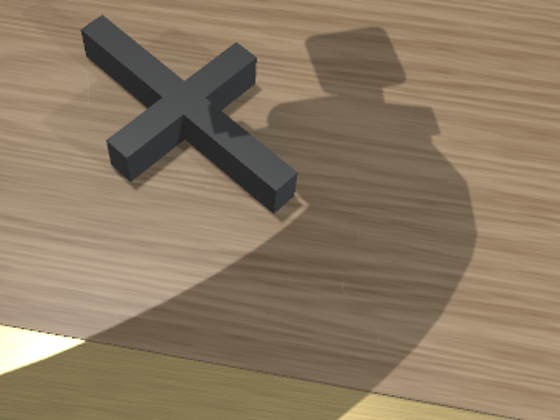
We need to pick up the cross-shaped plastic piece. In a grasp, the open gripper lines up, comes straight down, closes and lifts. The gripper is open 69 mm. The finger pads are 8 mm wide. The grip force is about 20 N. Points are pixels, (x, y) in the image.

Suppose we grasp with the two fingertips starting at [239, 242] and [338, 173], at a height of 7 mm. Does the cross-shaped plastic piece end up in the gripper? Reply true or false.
false
